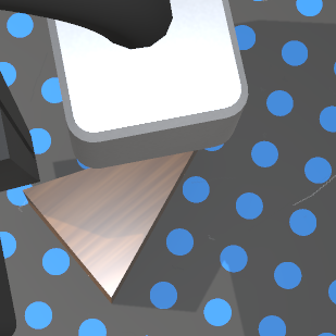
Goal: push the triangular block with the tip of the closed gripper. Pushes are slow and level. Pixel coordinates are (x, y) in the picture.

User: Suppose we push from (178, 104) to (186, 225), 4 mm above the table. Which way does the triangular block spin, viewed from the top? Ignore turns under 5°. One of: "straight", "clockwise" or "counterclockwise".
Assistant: clockwise
